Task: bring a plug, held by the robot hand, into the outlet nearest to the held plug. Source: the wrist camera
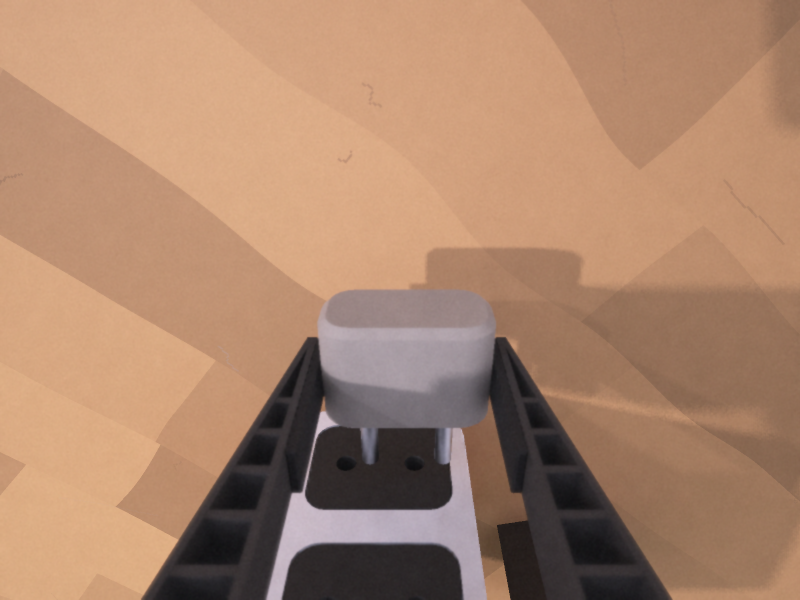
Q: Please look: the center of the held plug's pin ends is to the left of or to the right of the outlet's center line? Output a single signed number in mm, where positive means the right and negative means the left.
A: 7.1

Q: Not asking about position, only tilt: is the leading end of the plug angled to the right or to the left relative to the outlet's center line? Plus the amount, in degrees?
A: 0°

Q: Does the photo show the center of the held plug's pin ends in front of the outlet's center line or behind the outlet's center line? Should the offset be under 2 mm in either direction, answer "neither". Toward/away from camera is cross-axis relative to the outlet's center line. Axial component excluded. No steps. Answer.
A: In front

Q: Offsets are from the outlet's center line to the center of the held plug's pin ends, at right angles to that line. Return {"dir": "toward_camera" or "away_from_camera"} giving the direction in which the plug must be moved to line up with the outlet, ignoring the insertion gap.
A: {"dir": "away_from_camera"}

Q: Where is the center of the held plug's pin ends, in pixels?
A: [406, 459]

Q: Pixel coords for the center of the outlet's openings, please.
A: [380, 463]

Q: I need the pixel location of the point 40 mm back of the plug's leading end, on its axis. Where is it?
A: [406, 330]

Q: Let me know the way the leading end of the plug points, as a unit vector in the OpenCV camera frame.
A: [0.00, 0.88, 0.47]

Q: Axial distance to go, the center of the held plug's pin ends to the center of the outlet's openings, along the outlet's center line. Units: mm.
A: 6.5 mm

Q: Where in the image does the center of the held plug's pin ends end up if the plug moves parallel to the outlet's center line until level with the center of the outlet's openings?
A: [406, 477]
